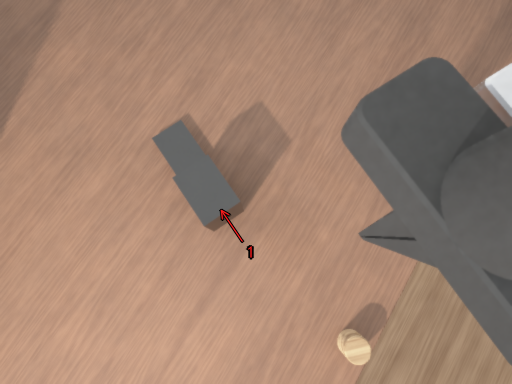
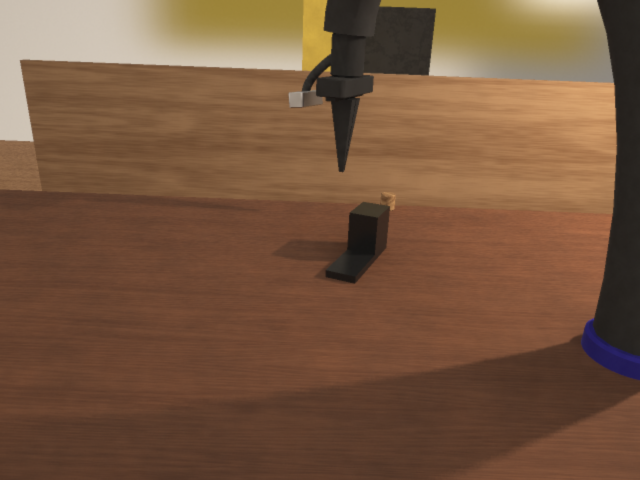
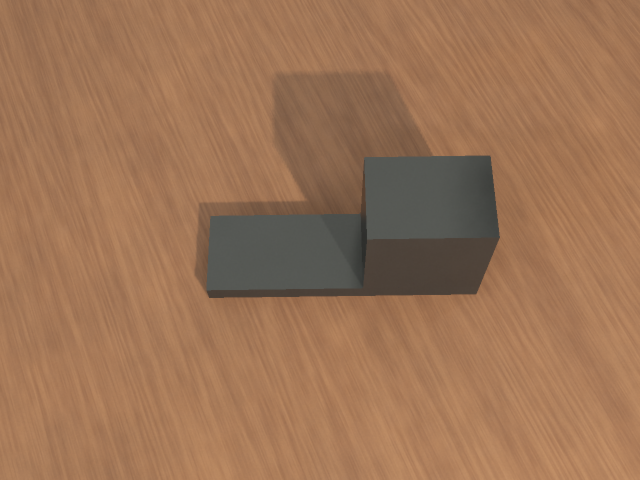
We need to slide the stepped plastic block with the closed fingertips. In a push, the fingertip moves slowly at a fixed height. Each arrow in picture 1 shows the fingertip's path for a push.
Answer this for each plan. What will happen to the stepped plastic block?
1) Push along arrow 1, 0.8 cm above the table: It slides along with almost no turn.
